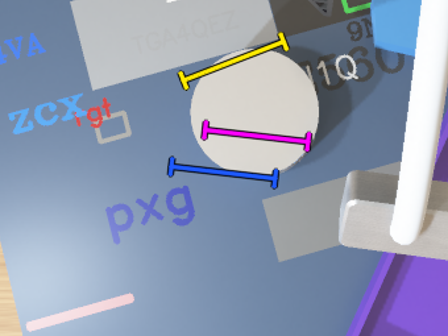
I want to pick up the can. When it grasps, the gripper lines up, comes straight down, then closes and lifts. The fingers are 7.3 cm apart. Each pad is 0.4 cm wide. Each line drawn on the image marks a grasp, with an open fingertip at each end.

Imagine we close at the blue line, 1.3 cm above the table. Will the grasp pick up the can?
No
